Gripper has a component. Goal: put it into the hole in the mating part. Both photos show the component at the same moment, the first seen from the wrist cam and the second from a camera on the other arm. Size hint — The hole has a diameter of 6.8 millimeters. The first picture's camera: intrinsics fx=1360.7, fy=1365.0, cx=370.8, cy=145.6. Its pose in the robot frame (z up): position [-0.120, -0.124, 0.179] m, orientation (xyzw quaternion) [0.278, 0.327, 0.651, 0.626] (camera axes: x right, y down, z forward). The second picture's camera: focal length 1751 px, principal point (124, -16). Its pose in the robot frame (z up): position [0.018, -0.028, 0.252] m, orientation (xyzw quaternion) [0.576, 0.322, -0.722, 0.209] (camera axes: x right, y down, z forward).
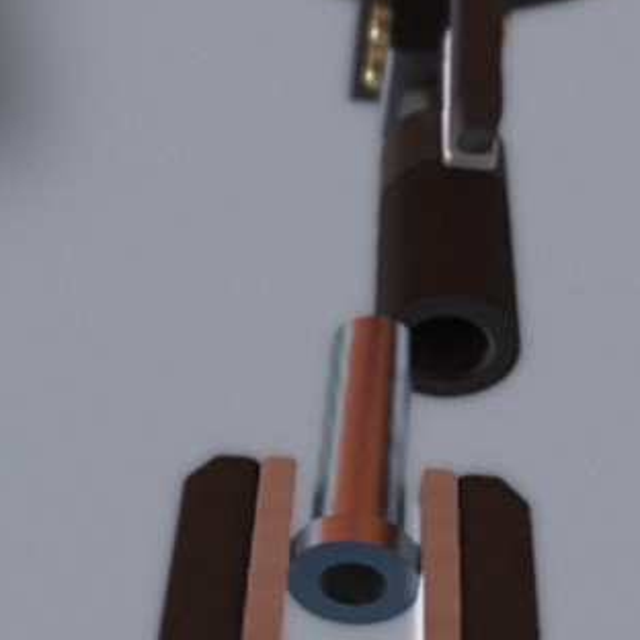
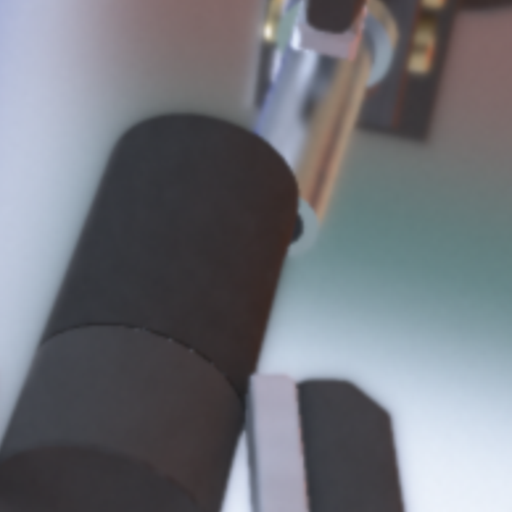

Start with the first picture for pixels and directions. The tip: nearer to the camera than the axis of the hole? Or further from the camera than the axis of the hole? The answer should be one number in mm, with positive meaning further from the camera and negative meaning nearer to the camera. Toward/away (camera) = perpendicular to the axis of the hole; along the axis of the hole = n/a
-4.7

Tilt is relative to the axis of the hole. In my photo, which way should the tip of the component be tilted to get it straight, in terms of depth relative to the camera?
Toward the camera

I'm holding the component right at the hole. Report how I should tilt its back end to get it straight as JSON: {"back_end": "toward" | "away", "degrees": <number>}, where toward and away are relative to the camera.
{"back_end": "away", "degrees": 3}

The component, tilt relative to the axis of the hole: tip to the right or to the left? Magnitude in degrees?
2° right

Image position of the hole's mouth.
(446, 349)

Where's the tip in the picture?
(372, 346)

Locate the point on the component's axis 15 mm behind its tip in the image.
(359, 507)

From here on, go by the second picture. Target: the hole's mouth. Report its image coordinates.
(202, 185)

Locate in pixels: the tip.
(271, 221)

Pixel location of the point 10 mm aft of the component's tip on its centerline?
(306, 123)

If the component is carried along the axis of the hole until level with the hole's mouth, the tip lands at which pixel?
(259, 268)

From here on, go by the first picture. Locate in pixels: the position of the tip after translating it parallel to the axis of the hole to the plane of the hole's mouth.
(374, 306)
